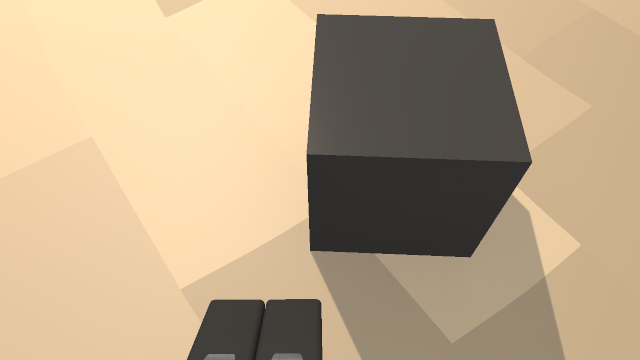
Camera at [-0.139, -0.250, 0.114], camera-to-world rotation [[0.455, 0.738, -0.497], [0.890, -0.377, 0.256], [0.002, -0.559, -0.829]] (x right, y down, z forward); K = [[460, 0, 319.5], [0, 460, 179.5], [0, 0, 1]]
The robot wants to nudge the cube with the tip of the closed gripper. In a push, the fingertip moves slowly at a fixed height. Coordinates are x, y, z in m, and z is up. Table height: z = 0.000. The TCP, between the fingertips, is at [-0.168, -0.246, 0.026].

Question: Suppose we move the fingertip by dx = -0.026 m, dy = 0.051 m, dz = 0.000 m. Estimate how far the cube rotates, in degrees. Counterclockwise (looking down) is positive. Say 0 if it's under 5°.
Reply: 0
